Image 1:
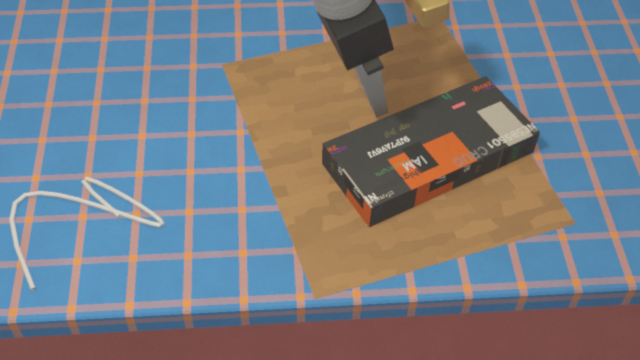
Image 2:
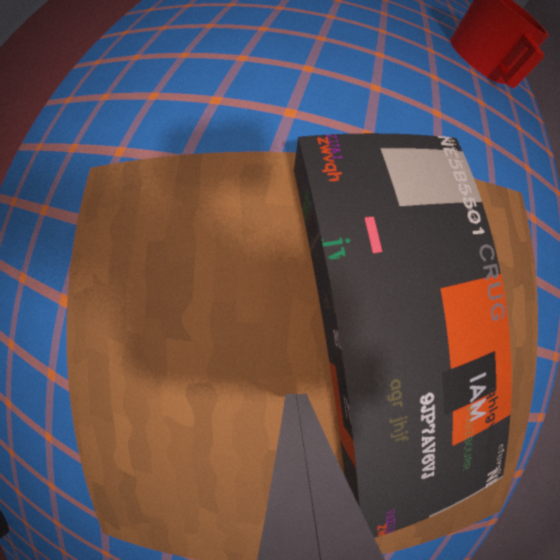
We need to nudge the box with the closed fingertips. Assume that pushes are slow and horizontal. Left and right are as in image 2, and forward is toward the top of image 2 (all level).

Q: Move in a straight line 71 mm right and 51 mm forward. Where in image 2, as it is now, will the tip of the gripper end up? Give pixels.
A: [434, 289]

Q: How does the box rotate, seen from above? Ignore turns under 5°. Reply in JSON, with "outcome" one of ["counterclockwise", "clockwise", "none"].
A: {"outcome": "clockwise"}

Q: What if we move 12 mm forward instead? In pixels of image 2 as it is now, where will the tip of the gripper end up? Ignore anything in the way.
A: [295, 378]

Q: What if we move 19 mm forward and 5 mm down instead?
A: [294, 361]
